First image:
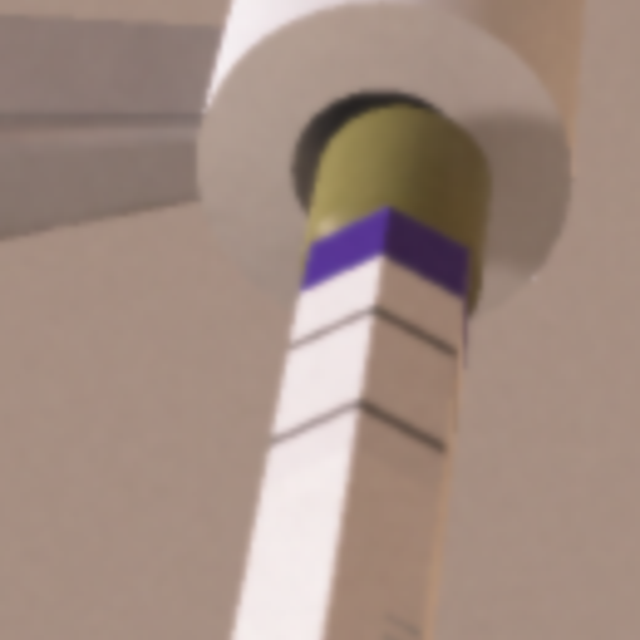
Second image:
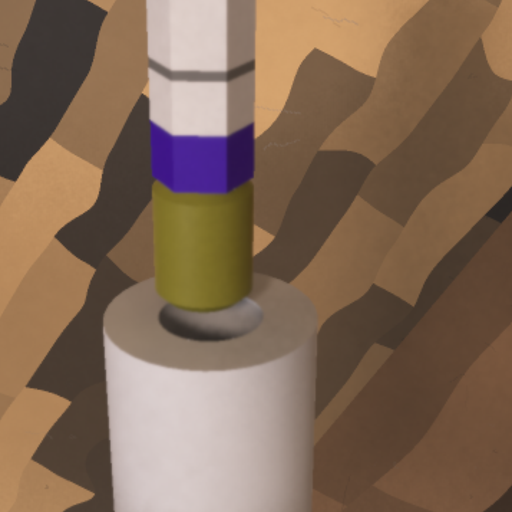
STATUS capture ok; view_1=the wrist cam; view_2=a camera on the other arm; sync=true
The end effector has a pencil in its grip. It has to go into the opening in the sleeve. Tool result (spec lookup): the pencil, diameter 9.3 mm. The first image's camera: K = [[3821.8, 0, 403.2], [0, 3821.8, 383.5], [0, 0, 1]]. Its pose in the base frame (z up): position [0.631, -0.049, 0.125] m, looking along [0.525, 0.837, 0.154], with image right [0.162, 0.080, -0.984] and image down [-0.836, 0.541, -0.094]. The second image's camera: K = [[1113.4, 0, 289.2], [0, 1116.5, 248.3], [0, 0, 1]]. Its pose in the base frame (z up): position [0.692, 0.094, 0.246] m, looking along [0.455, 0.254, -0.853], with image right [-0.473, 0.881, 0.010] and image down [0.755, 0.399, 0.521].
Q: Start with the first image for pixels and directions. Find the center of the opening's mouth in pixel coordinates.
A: (383, 173)
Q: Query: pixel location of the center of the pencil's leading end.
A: (406, 176)
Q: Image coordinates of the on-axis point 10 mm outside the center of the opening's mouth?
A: (369, 262)
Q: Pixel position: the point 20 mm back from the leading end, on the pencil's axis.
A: (377, 365)
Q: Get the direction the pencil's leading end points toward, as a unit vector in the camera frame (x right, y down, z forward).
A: [0.07, -0.51, 0.86]
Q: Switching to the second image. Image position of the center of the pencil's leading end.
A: (204, 294)
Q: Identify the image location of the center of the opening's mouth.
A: (211, 315)
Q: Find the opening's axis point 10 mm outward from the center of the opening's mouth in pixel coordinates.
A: (209, 218)
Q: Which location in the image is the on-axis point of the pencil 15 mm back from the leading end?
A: (202, 145)
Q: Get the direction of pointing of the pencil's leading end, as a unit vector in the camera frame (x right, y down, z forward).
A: [-0.02, 0.91, 0.42]
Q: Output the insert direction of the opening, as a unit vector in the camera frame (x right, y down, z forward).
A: [-0.02, 0.91, 0.42]
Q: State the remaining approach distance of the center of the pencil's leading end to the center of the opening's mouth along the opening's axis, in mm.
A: 2 mm
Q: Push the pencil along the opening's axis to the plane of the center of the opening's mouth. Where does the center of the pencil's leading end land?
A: (204, 308)
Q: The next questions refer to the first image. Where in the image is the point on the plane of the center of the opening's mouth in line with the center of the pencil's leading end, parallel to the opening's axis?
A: (408, 162)
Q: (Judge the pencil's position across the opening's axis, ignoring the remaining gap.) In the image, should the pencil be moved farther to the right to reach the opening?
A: No
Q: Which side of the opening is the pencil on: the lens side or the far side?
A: the lens side
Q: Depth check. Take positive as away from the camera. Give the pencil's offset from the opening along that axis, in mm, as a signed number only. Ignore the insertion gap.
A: -1
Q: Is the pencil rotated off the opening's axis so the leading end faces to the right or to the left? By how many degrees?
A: 0 degrees
